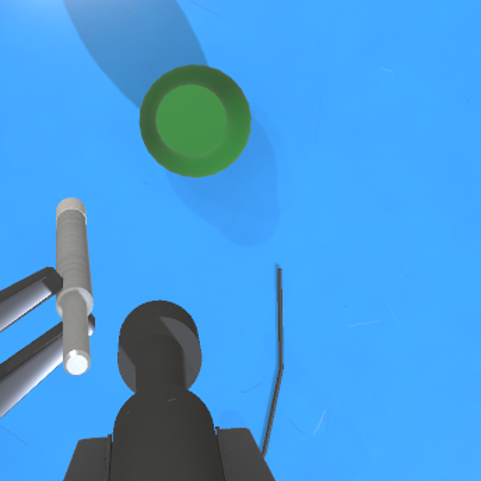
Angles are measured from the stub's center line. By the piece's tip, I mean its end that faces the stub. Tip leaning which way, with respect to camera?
Away from the camera.
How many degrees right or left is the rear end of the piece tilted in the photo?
6° left.
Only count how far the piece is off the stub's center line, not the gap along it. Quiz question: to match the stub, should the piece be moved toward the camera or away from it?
Away from it
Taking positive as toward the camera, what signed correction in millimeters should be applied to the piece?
-4.7 mm
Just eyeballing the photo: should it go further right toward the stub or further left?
It should go further left.
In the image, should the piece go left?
Yes
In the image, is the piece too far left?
No
